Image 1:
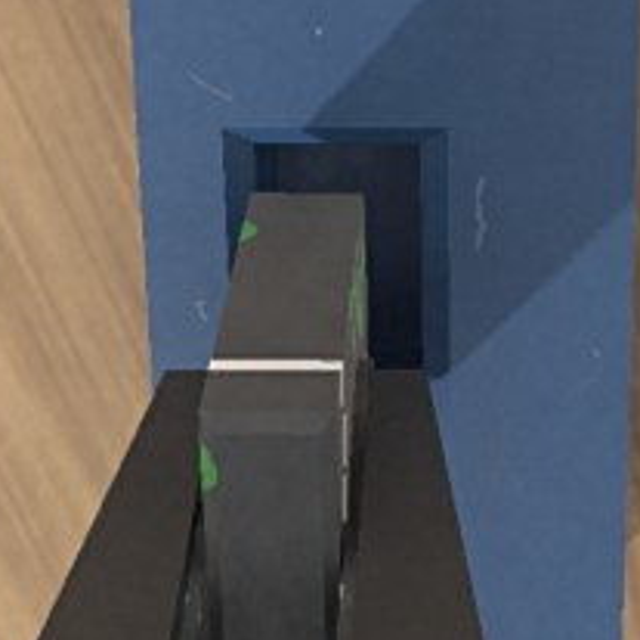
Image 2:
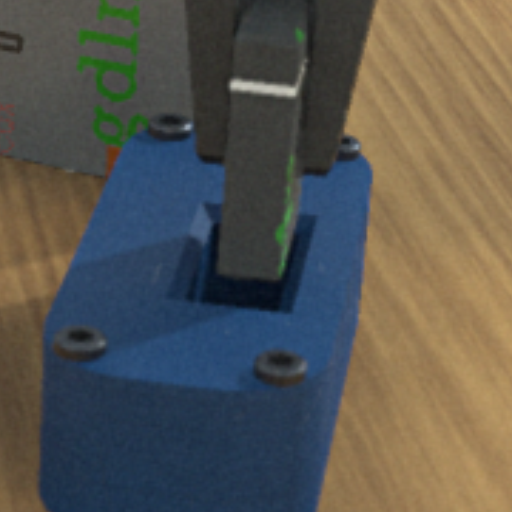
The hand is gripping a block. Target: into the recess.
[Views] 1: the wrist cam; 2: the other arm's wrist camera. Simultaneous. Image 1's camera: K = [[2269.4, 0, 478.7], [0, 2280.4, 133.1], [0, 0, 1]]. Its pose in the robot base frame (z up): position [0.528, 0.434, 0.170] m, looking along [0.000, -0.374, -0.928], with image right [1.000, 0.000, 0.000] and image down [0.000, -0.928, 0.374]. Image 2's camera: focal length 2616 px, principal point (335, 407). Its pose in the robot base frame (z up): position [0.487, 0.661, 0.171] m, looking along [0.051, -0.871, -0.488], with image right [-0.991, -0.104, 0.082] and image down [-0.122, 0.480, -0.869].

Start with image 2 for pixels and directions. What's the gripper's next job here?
Move the block 1.8 mm left. Then guide it straight in.
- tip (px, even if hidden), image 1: (312, 326)
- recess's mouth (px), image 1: (339, 317)
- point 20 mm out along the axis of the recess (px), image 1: (321, 458)
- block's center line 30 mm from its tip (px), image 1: (276, 557)
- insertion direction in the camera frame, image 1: [0.00, -0.37, 0.93]
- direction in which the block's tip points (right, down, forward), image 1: [0.00, -0.37, 0.93]
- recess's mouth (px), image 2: (244, 255)
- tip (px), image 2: (259, 246)
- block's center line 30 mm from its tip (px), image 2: (276, 27)
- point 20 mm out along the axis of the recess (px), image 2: (254, 112)
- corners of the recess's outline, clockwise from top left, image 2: (213, 209), (301, 220), (277, 305), (183, 293)
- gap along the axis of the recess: 1.6 mm
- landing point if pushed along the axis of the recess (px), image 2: (258, 257)
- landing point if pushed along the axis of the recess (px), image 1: (314, 316)
